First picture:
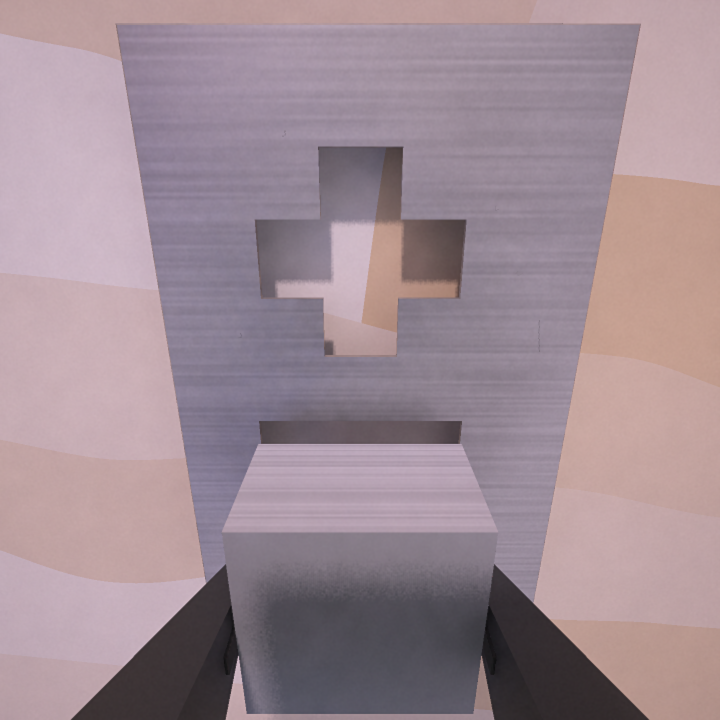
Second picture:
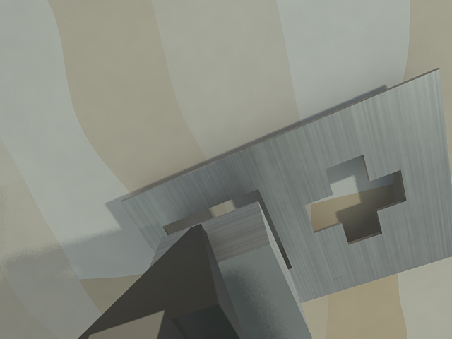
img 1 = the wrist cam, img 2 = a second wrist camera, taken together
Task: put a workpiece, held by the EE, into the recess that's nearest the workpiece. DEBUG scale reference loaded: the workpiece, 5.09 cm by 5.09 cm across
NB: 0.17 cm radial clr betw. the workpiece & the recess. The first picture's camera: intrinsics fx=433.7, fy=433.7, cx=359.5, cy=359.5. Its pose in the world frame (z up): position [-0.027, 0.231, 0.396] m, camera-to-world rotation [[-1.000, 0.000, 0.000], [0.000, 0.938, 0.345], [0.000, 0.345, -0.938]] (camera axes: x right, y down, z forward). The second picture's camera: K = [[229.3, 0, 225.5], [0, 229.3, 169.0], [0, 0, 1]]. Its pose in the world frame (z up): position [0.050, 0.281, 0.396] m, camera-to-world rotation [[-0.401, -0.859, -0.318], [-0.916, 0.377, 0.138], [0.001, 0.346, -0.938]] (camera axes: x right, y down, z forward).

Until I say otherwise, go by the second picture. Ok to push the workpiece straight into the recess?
Yes. It's lined up and straight, so slide it straight in.
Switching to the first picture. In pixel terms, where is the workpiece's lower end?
(360,525)
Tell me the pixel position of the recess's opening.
(360,504)
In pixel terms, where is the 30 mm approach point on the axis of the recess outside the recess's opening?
(360,593)
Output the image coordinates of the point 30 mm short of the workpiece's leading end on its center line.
(360,628)
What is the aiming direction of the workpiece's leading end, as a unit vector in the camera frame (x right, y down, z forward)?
[0.00, -0.35, 0.94]
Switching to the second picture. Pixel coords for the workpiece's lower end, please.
(229,258)
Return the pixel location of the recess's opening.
(229,248)
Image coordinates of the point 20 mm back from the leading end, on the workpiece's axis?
(230,291)
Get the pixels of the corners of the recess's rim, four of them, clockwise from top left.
(162,226), (258,189), (292,268), (206,296)
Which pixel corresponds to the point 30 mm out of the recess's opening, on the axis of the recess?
(231,295)
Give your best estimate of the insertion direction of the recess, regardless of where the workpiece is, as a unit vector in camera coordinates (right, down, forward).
[0.00, -0.35, 0.94]
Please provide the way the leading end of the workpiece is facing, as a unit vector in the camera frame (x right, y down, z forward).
[0.00, -0.35, 0.94]
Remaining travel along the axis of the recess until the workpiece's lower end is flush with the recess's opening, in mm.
8.3 mm
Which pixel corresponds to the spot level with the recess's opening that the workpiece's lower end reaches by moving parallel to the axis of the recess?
(229,248)
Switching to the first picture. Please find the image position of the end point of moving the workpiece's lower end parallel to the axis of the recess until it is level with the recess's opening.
(359,505)
